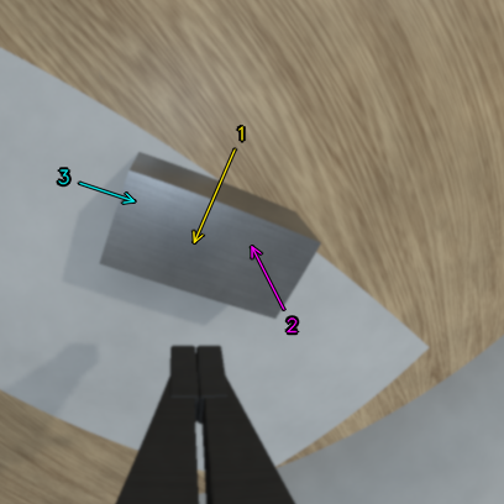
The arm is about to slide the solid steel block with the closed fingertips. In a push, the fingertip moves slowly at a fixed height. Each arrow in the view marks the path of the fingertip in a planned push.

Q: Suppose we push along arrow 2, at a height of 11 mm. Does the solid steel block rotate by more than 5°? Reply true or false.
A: true
